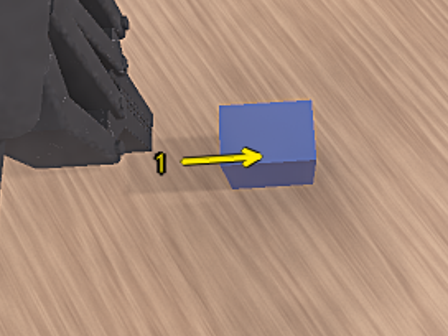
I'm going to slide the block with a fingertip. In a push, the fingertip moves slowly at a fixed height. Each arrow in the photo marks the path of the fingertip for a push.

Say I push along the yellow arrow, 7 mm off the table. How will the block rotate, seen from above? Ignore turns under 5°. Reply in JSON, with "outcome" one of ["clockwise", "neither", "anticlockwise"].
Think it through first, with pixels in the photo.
The push goes from (183, 161) to (258, 156).
In the photo, it goes mostly right.
The center of mass is at (269, 147). Projected to the push's height, it's at (270, 155).
The push's line passes through the center of mass.
Pushing right, through the center of mass, slides it with almost no turn.
Answer: {"outcome": "neither"}
